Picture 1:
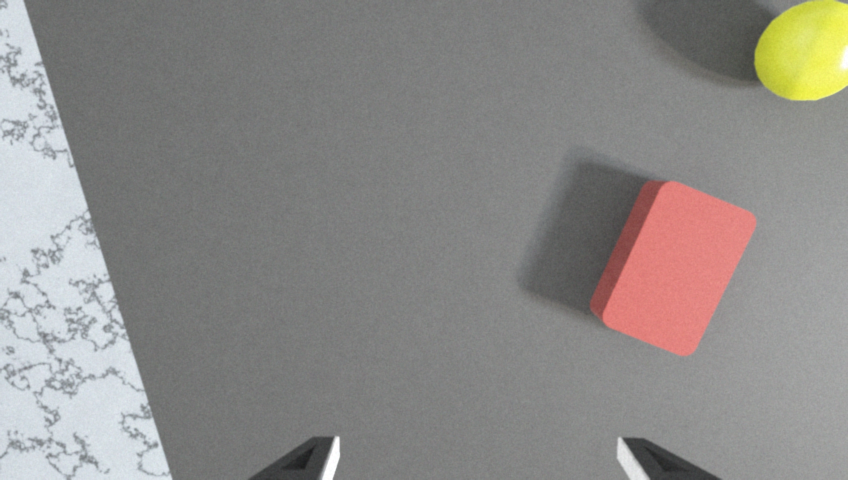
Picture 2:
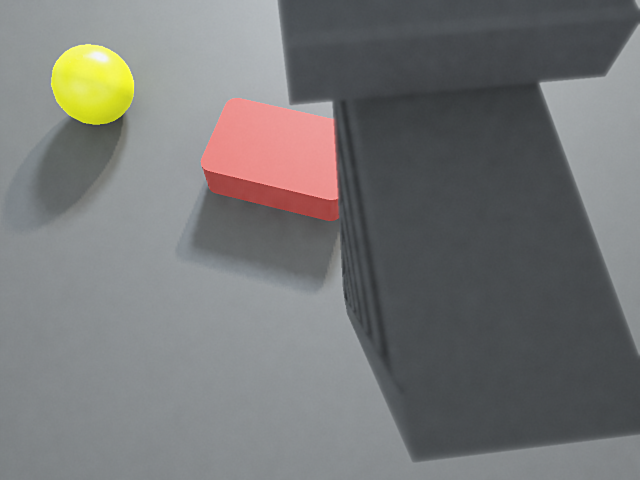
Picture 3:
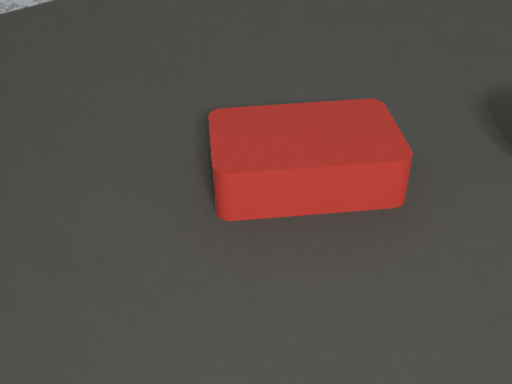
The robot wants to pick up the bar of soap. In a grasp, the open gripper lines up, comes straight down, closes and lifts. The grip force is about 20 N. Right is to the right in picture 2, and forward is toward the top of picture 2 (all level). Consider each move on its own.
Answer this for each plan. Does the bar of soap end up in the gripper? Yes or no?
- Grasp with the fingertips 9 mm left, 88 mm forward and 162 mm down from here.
No
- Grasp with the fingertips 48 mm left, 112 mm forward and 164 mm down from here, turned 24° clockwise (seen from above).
Yes
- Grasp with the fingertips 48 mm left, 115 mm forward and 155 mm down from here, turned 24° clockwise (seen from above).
Yes
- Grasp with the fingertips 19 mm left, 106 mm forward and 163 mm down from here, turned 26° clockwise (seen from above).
Yes
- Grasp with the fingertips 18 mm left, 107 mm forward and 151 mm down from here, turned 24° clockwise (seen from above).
Yes
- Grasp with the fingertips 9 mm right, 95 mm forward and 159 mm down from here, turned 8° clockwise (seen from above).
No
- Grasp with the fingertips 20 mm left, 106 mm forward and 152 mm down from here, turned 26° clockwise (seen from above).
Yes
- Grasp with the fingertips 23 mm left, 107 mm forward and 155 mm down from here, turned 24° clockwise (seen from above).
Yes
